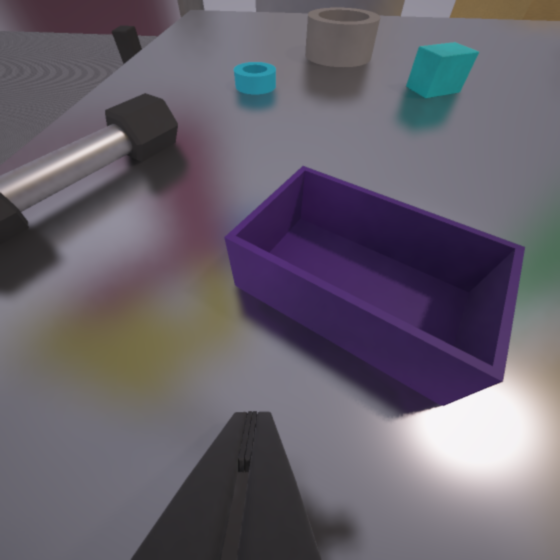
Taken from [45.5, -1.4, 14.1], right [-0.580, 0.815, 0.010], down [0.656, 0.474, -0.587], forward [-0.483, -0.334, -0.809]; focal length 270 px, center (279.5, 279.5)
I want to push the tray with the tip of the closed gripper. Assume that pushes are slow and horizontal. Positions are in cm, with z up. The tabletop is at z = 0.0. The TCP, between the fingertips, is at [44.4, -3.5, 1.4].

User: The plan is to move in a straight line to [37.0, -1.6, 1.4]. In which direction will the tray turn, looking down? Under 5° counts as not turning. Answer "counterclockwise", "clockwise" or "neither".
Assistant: counterclockwise

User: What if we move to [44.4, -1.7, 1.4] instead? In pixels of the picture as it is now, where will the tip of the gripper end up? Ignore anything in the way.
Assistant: [288, 444]

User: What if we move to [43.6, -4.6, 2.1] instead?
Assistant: [243, 379]

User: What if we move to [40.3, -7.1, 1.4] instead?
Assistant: [248, 305]

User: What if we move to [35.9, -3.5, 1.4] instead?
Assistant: [345, 283]
